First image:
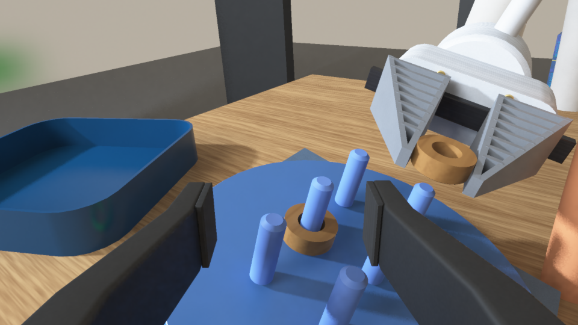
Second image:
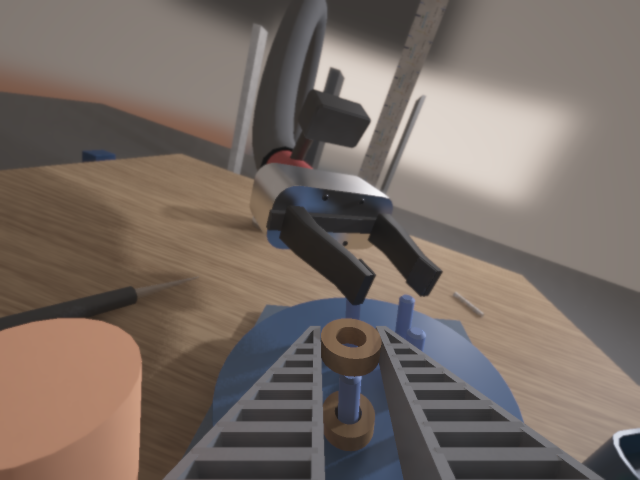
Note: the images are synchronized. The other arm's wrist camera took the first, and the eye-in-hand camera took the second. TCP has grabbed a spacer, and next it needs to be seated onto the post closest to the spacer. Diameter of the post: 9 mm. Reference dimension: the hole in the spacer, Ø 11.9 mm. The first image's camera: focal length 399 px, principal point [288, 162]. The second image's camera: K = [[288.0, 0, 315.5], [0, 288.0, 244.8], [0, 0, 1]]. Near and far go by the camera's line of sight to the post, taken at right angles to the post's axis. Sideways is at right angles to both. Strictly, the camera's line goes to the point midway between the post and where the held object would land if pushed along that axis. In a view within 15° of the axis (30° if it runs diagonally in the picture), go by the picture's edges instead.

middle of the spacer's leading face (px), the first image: [438, 167]
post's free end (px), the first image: [426, 187]
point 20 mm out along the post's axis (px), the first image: [445, 147]
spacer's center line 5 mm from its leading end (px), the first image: [443, 157]
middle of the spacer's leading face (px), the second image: [349, 354]
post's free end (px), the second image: [350, 373]
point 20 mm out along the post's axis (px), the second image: [352, 333]
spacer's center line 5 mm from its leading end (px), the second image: [350, 343]
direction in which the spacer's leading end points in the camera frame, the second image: [-0.04, 0.93, 0.37]
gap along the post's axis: 11 mm
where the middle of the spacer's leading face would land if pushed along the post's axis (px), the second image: [348, 374]
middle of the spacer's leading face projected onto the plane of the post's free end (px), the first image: [428, 187]
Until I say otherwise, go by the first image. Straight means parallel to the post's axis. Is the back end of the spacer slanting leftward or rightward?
It slants leftward.
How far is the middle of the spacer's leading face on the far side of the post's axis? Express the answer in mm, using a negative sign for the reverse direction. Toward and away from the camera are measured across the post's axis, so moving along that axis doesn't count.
1
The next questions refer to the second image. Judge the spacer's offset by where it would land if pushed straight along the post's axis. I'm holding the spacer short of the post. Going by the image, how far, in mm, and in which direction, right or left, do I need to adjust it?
1 mm, right
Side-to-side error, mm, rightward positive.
-1 mm
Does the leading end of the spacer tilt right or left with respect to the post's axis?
left
